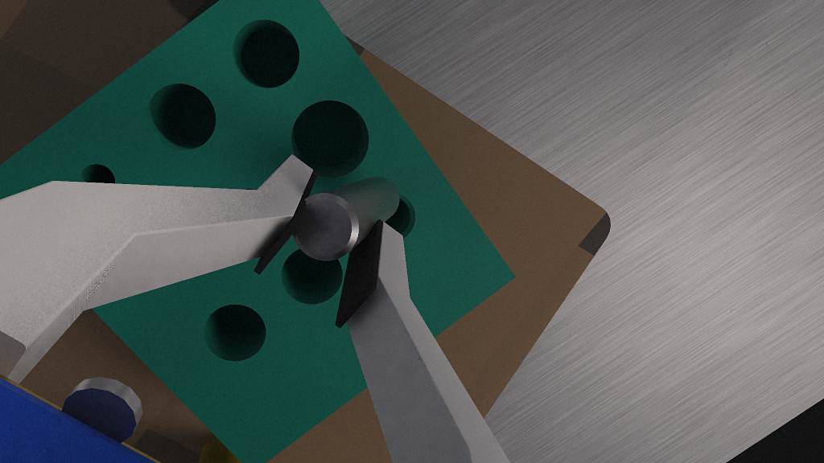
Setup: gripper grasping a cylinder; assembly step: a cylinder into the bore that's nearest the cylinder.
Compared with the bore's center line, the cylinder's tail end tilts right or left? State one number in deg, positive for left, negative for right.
14.6
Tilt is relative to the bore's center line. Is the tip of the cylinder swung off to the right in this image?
Yes.
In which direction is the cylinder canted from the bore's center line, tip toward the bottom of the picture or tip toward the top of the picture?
down
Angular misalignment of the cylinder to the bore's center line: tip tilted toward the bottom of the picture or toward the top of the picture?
down
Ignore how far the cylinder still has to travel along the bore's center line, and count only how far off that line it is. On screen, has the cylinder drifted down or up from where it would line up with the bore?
Up
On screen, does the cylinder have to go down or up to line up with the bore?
Down
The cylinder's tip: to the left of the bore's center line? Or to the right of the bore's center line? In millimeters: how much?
left, 4.2 mm
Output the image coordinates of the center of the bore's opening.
(389, 217)
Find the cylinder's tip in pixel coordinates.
(377, 198)
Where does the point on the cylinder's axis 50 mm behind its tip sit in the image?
(337, 220)
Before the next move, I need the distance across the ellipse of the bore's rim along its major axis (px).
43 px
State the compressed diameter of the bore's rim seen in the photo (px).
42 px
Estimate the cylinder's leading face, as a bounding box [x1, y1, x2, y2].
[359, 180, 396, 216]
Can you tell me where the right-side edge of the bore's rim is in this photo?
(411, 217)
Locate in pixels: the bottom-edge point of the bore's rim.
(389, 238)
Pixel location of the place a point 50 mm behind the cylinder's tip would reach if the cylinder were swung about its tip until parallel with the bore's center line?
(405, 244)
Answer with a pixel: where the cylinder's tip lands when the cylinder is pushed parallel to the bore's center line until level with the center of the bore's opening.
(374, 193)
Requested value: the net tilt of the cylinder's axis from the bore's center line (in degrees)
15.6°
